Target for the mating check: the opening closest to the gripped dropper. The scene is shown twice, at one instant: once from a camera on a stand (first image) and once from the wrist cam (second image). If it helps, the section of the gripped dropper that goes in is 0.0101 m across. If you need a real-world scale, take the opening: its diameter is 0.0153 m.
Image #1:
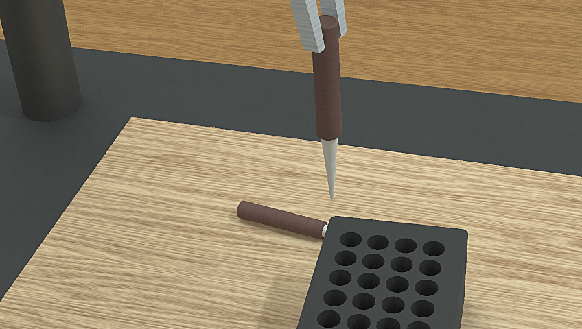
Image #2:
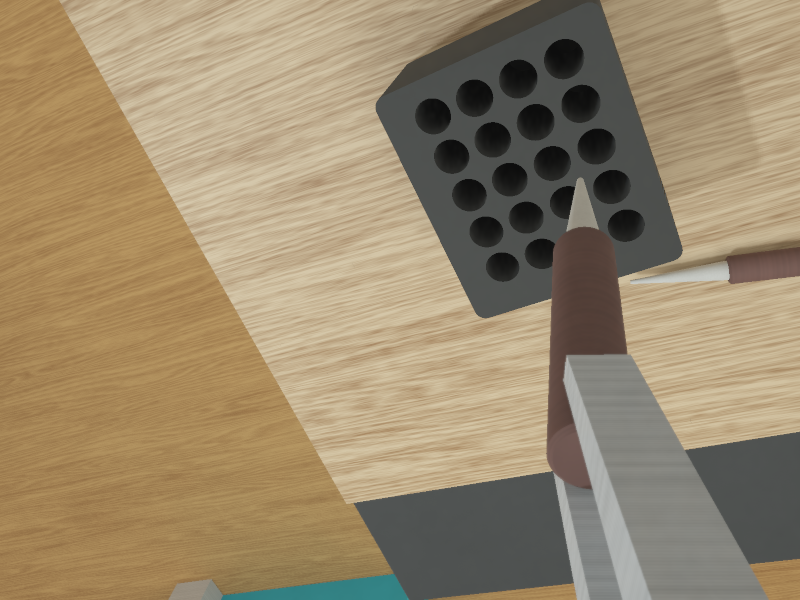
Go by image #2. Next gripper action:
It's lined up and straight, so slide it straight in.
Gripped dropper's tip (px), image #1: (332, 198)
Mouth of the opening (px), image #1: (334, 297)
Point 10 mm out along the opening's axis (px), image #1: (334, 286)
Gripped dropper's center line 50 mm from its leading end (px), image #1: (329, 130)
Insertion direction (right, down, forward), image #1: [0.06, 0.79, 0.61]
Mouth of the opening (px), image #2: (580, 104)
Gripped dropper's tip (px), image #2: (580, 180)
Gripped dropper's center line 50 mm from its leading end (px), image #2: (583, 256)
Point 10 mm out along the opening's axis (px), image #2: (581, 111)
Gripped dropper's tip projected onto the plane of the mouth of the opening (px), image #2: (576, 104)
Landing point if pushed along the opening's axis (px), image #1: (336, 298)
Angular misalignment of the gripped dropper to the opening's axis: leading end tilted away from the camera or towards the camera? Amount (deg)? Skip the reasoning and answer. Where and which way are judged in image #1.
0°
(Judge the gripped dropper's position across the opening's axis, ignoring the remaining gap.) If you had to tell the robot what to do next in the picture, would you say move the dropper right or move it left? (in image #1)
I'd say move it left.
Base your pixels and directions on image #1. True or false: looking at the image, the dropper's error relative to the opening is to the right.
True
